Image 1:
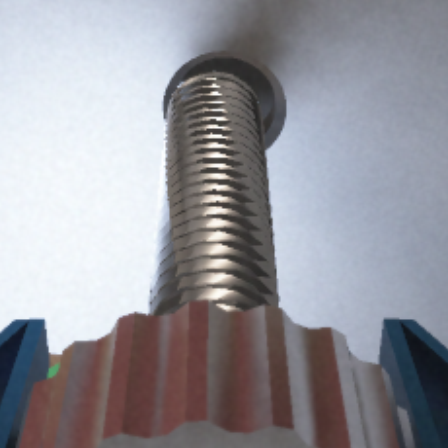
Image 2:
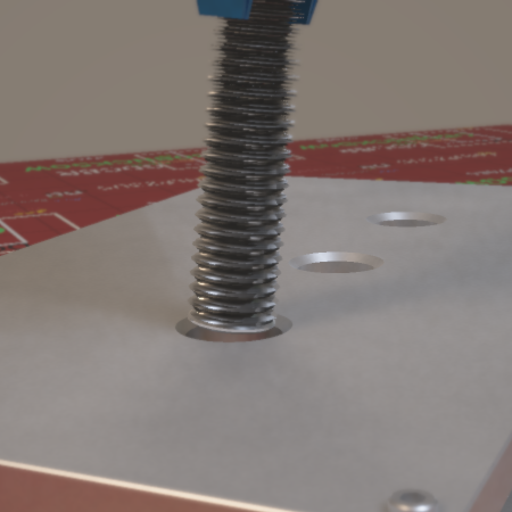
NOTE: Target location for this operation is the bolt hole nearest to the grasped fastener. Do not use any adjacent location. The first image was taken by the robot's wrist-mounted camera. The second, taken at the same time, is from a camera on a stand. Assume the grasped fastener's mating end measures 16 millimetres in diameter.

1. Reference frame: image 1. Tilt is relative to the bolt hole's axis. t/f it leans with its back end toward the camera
false
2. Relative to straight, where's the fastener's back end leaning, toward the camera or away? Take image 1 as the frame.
It's leaning away from the camera.
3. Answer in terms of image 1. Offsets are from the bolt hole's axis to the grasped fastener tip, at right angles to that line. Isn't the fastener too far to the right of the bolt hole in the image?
No
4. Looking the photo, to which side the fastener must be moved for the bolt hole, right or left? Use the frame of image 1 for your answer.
Right
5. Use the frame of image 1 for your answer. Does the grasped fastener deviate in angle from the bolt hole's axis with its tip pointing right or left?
Left
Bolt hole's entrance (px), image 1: (224, 109)
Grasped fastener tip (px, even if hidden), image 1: (214, 111)
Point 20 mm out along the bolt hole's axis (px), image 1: (219, 164)
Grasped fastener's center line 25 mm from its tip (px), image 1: (214, 199)
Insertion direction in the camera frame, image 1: [0.04, -0.35, 0.94]
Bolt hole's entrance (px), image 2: (233, 325)
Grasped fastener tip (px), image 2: (231, 322)
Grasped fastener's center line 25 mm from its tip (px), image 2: (243, 181)
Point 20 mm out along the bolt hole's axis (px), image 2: (231, 213)
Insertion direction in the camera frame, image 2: [0.03, 0.97, 0.23]
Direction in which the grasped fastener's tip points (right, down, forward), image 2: [-0.08, 0.97, 0.21]
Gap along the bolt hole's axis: 1.0 mm
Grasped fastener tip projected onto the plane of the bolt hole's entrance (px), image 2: (231, 327)
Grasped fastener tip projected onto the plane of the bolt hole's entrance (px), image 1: (214, 109)
